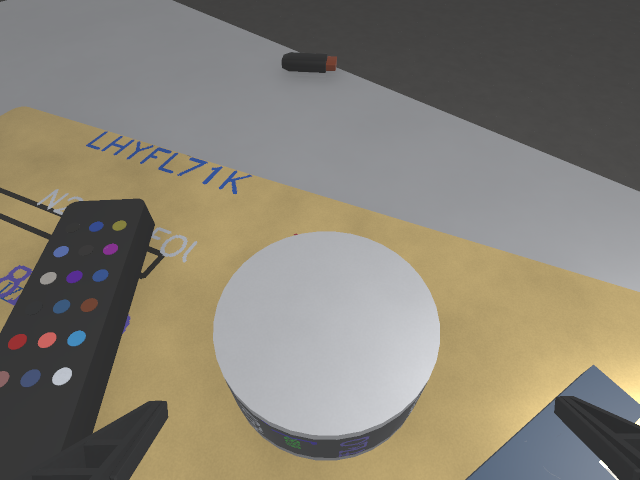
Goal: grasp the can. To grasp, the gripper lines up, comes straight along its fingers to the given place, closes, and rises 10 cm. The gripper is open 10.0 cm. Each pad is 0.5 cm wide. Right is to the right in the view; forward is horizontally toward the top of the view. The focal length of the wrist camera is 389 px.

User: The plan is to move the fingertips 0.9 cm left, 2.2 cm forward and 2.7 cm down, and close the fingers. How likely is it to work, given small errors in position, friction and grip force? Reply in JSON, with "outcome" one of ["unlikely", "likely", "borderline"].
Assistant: {"outcome": "borderline"}

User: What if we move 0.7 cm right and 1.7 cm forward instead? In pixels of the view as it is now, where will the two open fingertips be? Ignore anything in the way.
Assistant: (208, 346) and (555, 342)
